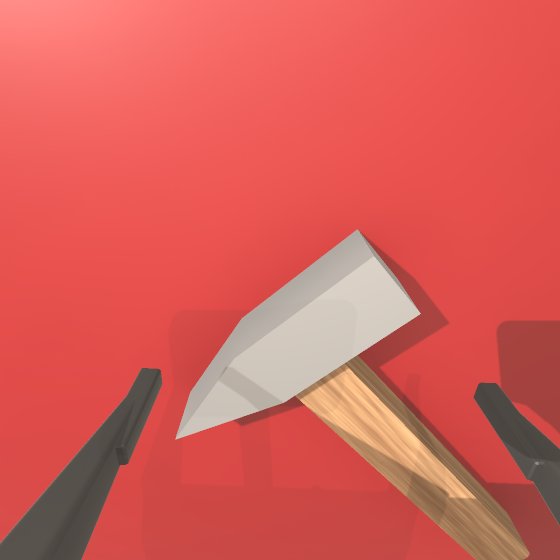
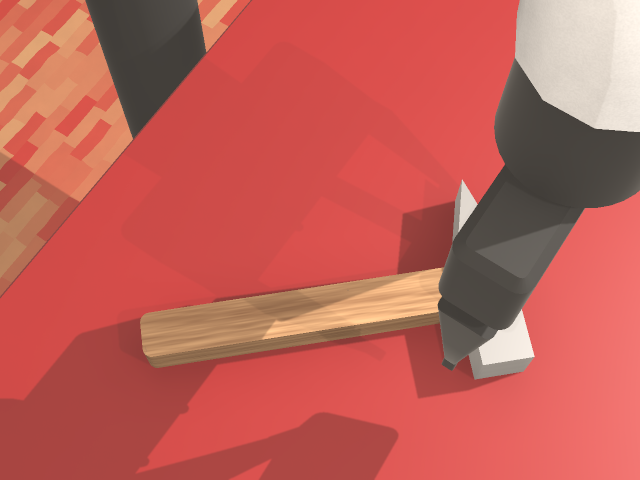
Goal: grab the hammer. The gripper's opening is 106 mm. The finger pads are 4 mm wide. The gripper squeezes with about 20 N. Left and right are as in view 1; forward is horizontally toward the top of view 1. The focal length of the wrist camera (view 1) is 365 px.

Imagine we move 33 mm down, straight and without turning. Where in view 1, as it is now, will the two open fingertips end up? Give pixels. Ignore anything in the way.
(185, 323) and (437, 335)

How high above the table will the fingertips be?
21 mm

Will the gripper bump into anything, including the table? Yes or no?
No

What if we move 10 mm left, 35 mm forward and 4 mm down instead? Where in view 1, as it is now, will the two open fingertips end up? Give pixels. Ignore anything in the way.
(115, 277) and (461, 293)

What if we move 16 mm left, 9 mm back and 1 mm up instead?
(118, 398) and (425, 411)
